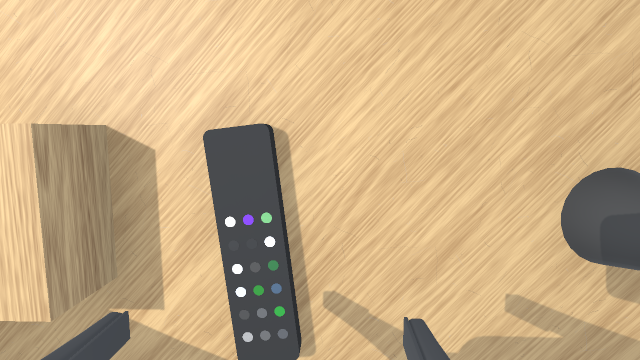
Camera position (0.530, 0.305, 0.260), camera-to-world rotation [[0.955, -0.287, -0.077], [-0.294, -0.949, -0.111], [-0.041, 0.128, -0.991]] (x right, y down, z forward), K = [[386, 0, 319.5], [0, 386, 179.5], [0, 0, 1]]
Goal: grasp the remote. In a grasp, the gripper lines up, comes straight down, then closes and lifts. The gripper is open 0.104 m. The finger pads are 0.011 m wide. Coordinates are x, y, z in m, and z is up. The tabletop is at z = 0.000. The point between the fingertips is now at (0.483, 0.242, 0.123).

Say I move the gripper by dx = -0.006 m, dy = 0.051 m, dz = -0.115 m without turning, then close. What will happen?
It's held firmly, and lifts cleanly.

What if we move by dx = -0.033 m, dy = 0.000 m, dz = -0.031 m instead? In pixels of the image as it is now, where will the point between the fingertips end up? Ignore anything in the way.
(209, 312)

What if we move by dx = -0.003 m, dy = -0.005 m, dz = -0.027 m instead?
(273, 308)

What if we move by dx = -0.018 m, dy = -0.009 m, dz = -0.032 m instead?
(247, 320)

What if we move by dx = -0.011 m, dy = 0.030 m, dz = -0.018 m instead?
(225, 245)
